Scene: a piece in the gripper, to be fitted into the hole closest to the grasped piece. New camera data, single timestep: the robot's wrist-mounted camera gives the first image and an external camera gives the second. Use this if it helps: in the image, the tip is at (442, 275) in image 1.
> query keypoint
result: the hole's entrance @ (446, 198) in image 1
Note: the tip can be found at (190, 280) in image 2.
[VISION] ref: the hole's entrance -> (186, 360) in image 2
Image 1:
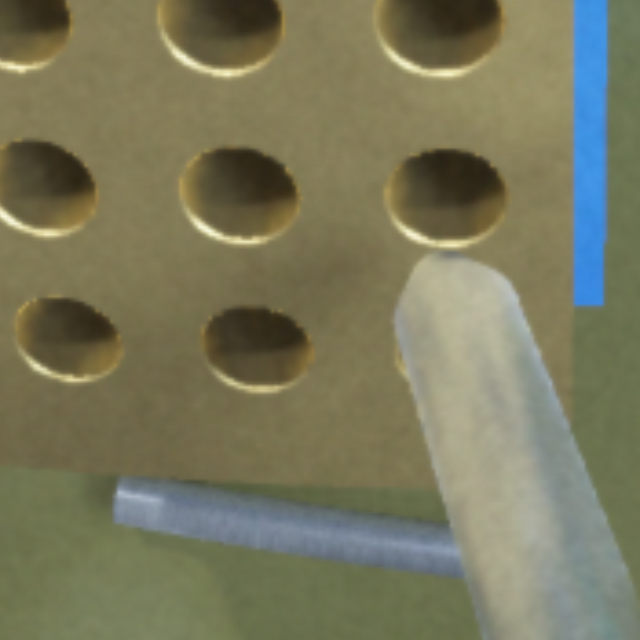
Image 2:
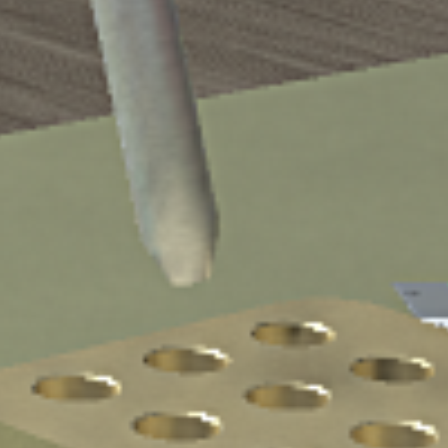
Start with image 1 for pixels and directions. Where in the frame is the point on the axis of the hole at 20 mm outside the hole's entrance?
(430, 354)
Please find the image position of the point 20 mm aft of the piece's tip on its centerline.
(494, 426)
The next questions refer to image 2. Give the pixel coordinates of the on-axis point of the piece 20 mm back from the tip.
(156, 112)
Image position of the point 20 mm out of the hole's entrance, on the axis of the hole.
(190, 196)
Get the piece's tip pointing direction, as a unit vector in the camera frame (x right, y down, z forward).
[0.16, 0.94, 0.28]
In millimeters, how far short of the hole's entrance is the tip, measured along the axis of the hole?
10 mm
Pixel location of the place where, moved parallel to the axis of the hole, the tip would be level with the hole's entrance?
(189, 358)
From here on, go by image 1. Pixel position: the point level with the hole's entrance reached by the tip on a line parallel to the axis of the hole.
(449, 204)
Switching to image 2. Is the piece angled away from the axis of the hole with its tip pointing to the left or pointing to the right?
Right
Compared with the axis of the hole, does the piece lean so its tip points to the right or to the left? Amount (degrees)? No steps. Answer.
13 degrees right
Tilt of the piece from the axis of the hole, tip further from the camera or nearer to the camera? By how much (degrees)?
7 degrees nearer
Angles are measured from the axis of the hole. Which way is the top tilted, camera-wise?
Away from the camera.
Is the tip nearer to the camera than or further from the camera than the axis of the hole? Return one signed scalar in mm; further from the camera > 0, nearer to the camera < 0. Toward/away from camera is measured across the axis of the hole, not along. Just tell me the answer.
1
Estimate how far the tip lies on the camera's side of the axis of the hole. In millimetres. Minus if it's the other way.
-1
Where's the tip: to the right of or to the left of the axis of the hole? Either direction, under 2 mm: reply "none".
none
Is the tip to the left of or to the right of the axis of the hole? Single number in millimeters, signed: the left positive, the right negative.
0
